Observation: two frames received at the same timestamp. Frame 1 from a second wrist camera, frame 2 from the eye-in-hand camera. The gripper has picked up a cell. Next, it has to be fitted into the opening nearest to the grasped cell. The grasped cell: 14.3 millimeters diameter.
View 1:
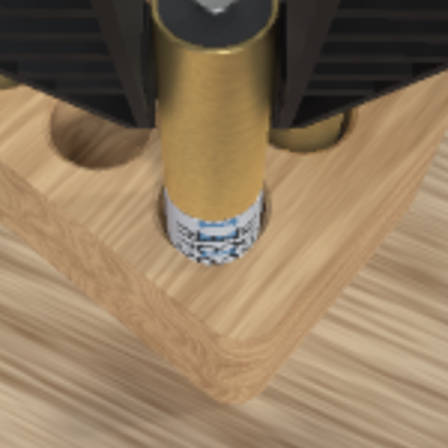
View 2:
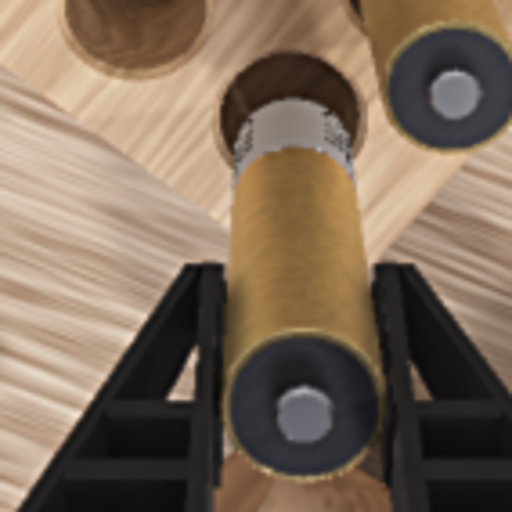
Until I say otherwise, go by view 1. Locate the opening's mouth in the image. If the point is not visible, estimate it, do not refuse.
[211, 203]
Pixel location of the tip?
[213, 224]
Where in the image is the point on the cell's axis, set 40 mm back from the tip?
[214, 60]
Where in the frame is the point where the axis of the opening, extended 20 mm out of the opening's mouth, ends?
[213, 139]
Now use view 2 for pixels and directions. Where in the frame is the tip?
[292, 154]
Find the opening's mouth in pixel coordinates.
[289, 121]
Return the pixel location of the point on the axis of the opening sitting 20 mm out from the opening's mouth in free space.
[296, 210]
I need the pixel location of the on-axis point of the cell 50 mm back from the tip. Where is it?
[303, 408]
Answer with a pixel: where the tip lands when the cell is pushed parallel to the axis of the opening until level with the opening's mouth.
[292, 151]
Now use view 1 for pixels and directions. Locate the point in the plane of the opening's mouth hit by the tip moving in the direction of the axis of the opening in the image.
[213, 226]
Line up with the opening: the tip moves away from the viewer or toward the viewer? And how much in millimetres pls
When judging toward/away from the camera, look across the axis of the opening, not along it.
away, 4.0 mm
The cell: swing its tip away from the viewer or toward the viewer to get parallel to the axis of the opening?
away
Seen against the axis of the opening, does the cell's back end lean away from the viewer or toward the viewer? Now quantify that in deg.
away, 4 degrees
